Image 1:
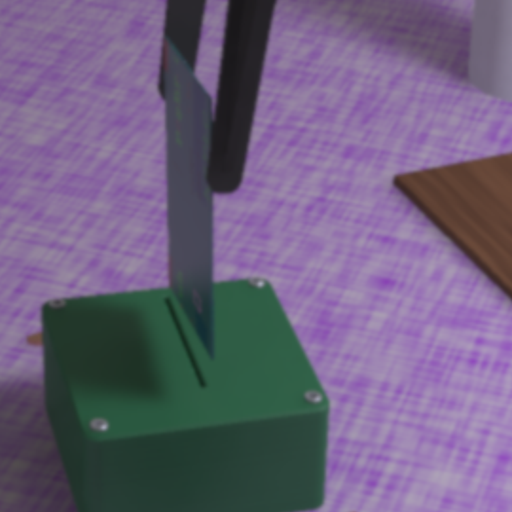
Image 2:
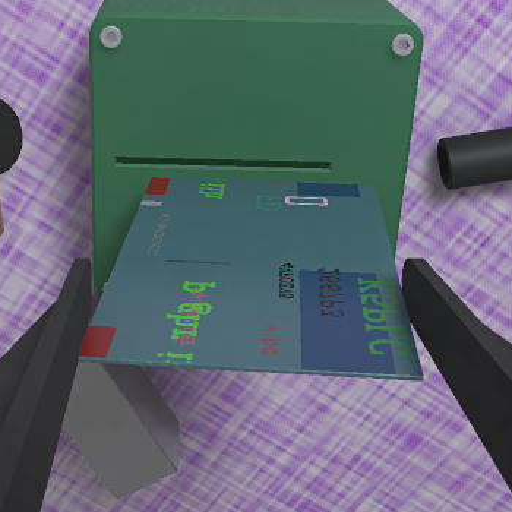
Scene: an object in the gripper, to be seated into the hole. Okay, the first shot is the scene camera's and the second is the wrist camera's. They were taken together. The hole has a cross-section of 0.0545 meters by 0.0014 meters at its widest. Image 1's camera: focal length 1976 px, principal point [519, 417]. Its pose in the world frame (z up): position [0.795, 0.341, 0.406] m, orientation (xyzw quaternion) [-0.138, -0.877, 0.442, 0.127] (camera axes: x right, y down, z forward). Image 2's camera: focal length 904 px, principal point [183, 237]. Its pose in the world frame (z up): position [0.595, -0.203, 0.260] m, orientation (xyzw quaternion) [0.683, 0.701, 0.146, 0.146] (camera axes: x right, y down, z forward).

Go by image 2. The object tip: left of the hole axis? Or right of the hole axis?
right
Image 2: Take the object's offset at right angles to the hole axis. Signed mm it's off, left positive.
-8.9 mm
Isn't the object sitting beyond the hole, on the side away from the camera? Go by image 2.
Yes
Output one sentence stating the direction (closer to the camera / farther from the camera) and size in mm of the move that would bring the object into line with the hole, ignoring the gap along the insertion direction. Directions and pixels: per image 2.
Move it 1.7 mm closer to the camera.
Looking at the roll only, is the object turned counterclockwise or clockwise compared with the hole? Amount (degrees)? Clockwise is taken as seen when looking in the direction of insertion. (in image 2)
1° counterclockwise
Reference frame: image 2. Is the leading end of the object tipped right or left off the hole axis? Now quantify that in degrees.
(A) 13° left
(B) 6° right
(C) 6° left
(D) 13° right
B
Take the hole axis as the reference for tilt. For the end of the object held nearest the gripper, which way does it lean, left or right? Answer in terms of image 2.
left
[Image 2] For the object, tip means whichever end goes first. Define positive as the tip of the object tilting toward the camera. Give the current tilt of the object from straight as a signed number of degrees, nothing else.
-2
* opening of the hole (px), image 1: [183, 339]
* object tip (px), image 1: [190, 321]
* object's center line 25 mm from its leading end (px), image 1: [189, 250]
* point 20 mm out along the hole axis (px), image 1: [183, 287]
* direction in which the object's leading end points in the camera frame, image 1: [-0.07, 0.86, 0.50]
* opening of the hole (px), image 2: [222, 164]
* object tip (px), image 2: [261, 182]
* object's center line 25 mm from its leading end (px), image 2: [258, 221]
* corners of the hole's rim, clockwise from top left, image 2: [119, 159], [325, 164], [325, 169], [119, 164]
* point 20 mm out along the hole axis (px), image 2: [225, 192]
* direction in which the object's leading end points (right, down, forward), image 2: [0.11, -0.39, 0.91]
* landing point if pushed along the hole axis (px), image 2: [258, 164]
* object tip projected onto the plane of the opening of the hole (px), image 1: [190, 354]
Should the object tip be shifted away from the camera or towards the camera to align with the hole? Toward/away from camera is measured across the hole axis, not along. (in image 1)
away
